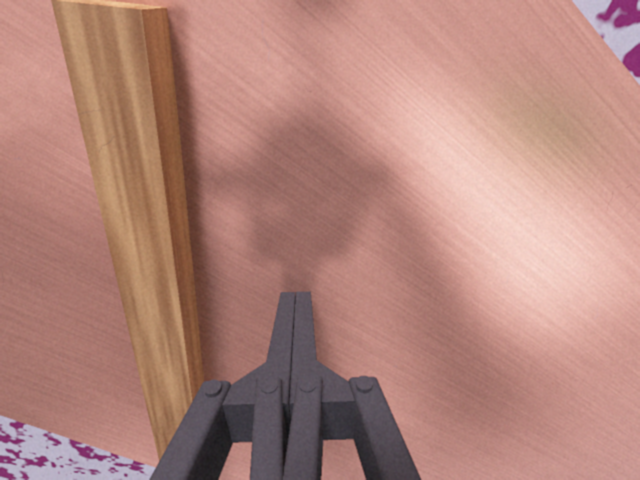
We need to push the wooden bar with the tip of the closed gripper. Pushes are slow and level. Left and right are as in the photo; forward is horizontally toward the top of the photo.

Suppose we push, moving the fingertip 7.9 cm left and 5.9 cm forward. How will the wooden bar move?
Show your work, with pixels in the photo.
The push goes from [297, 310] to [18, 160].
In the photo, it goes mostly left.
The center of mass is at [164, 318]. Projected to the push's height, it's at [167, 311].
The push's line passes above the center of mass.
Pushing left, above the center of mass, turns it counterclockwise.
Answer: It slides, and turns counterclockwise by about 25° (seen from above).
